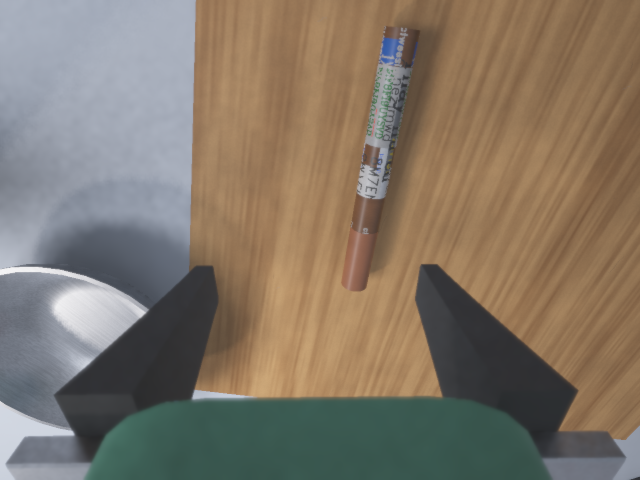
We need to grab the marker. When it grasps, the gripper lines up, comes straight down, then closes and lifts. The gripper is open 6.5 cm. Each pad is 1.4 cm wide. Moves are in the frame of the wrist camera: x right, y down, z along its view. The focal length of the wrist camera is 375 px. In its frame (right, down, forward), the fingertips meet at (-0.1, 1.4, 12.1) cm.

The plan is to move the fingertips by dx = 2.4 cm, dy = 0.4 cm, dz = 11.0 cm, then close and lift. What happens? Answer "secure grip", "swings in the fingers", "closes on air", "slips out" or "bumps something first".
secure grip

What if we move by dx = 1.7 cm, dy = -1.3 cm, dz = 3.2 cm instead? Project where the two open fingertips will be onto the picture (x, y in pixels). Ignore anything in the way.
(280, 241) and (439, 240)

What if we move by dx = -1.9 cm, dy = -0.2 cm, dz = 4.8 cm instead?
(202, 265) and (347, 264)

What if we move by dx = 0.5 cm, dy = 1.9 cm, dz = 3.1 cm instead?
(249, 320) and (409, 319)

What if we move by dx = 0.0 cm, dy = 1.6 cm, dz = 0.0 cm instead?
(216, 333) and (417, 332)

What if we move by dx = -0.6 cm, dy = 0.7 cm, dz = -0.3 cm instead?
(194, 304) and (400, 303)

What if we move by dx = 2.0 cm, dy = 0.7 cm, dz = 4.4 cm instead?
(288, 286) and (436, 286)

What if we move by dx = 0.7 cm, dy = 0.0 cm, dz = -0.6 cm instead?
(234, 284) and (445, 283)

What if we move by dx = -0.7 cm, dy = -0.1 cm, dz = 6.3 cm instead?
(237, 266) and (370, 265)
